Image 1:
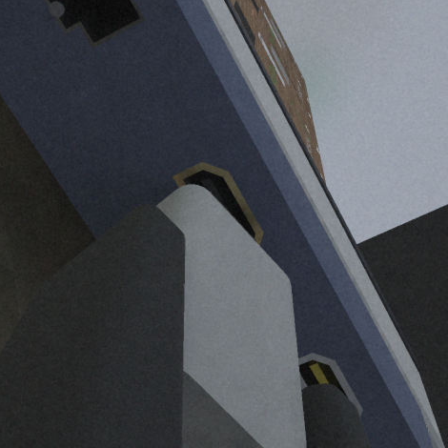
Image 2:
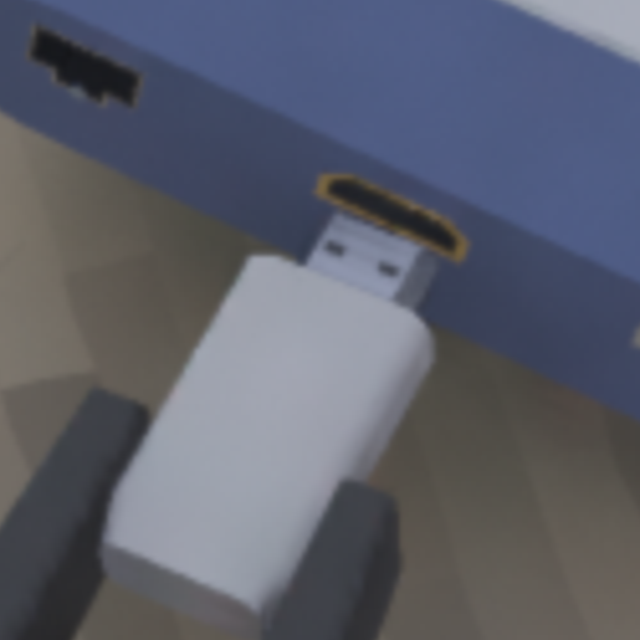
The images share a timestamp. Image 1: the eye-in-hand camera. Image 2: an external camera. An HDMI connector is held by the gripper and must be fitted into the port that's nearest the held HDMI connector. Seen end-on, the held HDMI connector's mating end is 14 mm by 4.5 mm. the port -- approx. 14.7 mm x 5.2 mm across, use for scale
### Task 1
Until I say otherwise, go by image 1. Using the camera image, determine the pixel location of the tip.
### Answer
(221, 225)
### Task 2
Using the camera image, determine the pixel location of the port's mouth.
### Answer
(223, 213)
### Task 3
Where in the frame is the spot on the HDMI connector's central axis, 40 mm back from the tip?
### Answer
(206, 406)
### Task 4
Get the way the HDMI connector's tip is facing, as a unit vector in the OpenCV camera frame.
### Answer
[0.05, -0.36, 0.93]
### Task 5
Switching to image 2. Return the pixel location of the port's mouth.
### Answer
(393, 212)
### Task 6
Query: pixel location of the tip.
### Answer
(380, 239)
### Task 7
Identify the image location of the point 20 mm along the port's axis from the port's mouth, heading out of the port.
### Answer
(318, 364)
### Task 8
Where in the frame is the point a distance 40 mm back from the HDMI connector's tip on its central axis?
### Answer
(207, 544)
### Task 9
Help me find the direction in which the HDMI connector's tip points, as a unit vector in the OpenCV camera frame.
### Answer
[0.51, -0.71, 0.49]
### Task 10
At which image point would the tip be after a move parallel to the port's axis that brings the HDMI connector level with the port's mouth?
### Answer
(393, 213)
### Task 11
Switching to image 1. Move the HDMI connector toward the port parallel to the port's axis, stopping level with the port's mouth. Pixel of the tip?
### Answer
(221, 214)
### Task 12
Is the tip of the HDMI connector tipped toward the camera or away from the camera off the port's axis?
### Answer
Away
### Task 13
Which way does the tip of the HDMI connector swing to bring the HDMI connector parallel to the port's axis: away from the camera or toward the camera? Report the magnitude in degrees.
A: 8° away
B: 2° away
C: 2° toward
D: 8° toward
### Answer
C
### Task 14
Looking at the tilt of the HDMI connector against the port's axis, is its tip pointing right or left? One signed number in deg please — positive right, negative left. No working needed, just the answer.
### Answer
1
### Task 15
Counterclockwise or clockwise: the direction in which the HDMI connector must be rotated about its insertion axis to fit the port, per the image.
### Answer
clockwise
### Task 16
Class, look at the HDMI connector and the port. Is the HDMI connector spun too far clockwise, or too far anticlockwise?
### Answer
anticlockwise
